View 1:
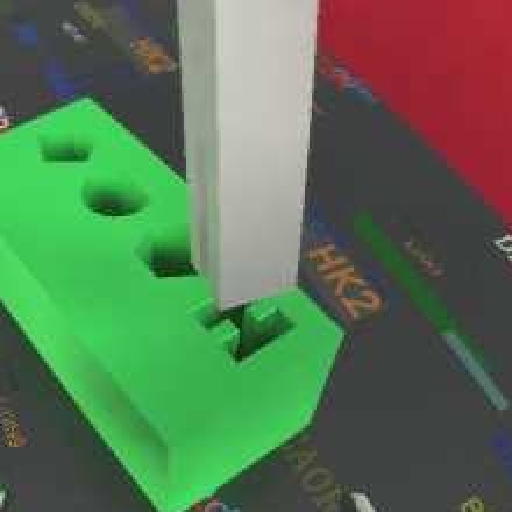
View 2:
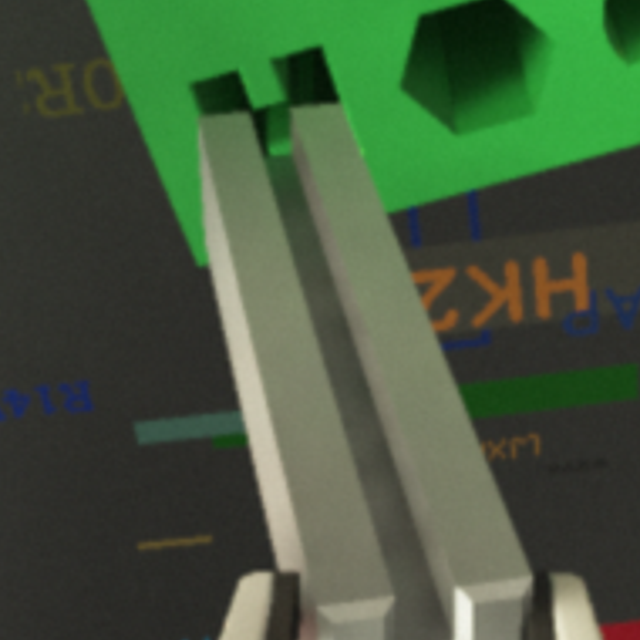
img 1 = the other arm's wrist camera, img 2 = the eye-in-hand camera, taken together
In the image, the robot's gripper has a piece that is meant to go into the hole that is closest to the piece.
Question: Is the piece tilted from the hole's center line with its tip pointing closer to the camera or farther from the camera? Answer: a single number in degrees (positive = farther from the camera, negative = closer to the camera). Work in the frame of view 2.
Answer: 2
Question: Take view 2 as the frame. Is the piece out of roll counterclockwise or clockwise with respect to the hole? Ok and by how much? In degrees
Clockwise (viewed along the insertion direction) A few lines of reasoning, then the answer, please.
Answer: Across its tip, its midline runs from (209, 176) to (332, 163)
Matched to the hole, that would run from (212, 191) to (329, 148)
So it's rolled about 17° clockwise
=> 17° clockwise
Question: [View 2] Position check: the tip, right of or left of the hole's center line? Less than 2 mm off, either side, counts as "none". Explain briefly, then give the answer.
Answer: Tip at (271, 170), hole at (277, 123)
Gap along the axis ≈ 19.3 mm
Pushed straight in, it lands at (272, 108)
Its miss has a component of 5.0 px left
Scale that way ≈ 6.52 px/mm
Offset = 5.0 / 6.52 = 0.8 mm
=> none
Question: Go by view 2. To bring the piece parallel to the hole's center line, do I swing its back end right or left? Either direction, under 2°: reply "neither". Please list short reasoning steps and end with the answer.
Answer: Tip at (271, 170)
50 mm back along its center line: (330, 364)
If it were straight, that would be at (266, 375)
The difference has a component of 64.0 px right
At about 8.37 px/mm, that's 64.0 / 8.37 = 7.6 mm
Its back end leans asin(7.6 / 50) = 9° that way, so its tip points left
=> left
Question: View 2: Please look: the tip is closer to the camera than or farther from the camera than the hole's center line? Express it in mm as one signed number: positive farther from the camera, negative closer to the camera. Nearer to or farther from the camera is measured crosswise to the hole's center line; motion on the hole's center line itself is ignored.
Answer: -2.5
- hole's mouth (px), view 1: (242, 318)
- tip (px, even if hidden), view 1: (242, 278)
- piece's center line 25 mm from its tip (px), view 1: (243, 198)
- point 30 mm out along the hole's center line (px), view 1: (254, 245)
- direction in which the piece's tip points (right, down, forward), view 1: [0.05, 0.63, 0.78]
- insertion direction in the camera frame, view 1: [-0.02, 0.51, 0.86]
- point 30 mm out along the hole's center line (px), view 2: (275, 223)
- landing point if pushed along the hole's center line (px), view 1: (235, 322)
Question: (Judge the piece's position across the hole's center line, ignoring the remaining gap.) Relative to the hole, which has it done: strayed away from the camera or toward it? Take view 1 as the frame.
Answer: toward
